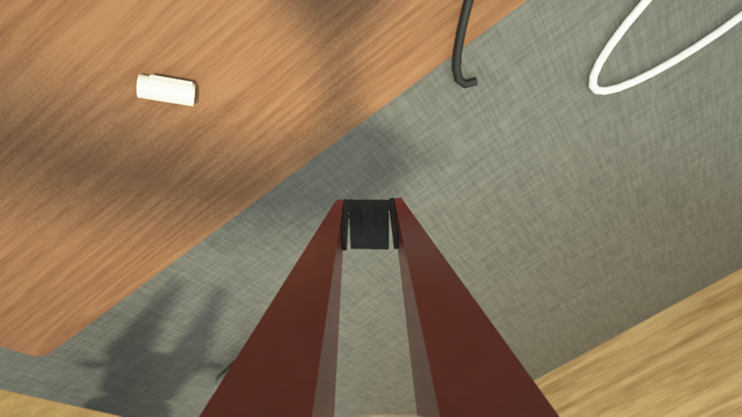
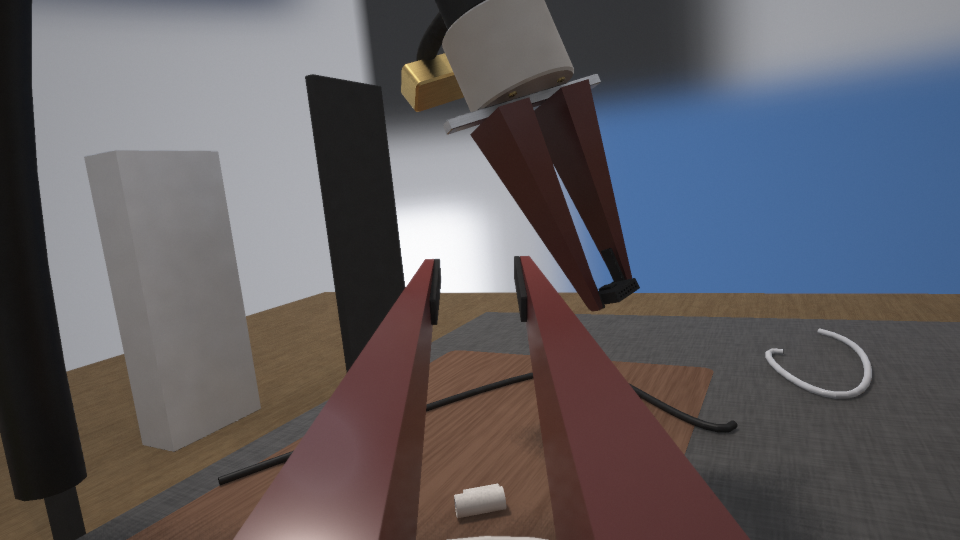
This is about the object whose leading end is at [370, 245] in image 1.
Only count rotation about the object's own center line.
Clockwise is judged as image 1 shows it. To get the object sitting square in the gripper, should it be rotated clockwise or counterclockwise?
Counterclockwise
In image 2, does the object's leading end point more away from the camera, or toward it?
Toward
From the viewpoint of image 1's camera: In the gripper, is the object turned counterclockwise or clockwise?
Clockwise
